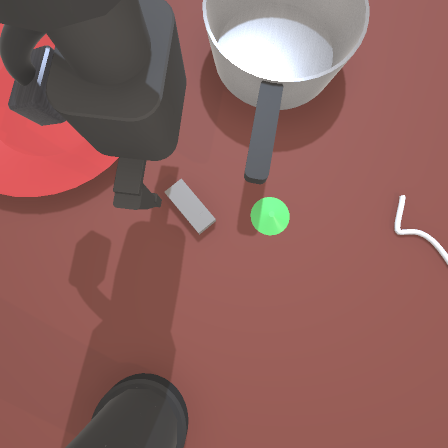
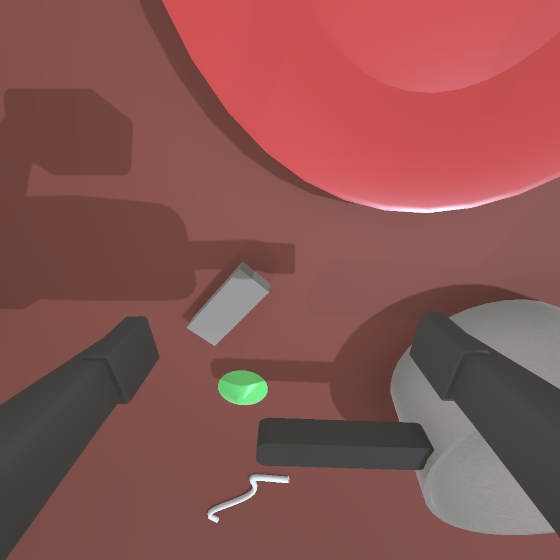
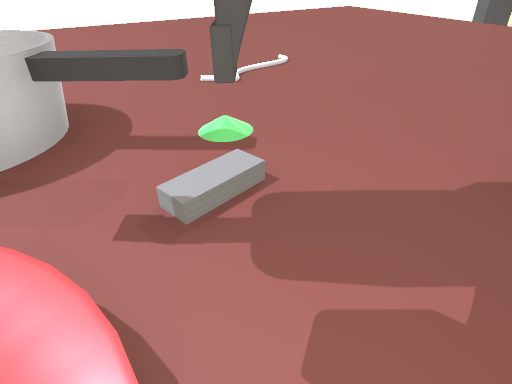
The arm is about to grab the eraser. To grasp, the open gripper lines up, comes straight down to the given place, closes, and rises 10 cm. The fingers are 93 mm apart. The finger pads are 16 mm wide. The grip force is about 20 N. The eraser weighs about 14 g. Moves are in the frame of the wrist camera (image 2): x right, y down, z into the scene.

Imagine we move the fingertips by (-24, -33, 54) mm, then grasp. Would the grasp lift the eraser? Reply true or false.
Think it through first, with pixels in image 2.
Open fingertips: (165, 259) and (319, 256)
Their height above the table: 7 mm
Way in: clear.
The fingers overlap it by 5 mm from their tips.
They meet a corner or a slope.
That's too steep for friction to hold.
Answer: false
